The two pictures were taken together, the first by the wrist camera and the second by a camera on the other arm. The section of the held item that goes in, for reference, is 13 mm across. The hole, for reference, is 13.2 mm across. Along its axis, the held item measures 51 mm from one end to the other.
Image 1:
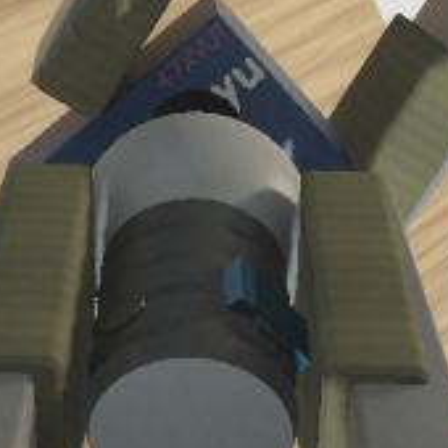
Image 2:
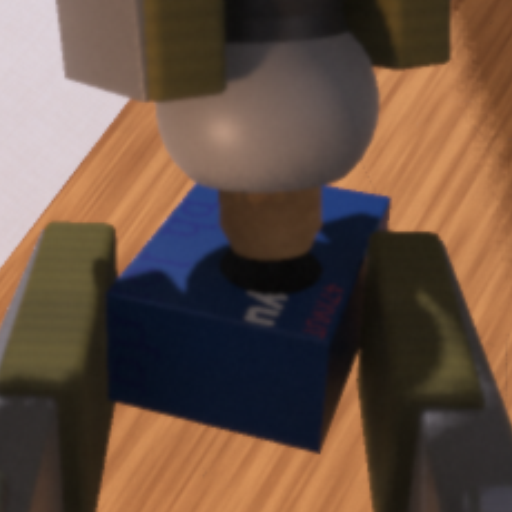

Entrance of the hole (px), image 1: (195, 137)
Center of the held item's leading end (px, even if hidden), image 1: (196, 145)
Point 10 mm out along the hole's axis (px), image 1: (198, 163)
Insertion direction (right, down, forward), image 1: [-0.02, -0.19, 0.98]
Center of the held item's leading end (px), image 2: (271, 246)
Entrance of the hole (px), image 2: (270, 267)
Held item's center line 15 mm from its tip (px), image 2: (267, 131)
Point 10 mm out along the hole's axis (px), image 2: (275, 197)
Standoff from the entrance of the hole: 2.9 mm
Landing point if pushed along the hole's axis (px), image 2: (270, 266)
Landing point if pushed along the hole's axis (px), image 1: (195, 138)
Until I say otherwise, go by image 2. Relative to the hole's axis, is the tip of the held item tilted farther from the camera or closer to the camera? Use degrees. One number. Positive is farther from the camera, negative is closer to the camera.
-12.2
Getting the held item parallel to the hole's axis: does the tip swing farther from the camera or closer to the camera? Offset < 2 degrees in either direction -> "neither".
Farther
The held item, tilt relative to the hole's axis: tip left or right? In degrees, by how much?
5.1 degrees right
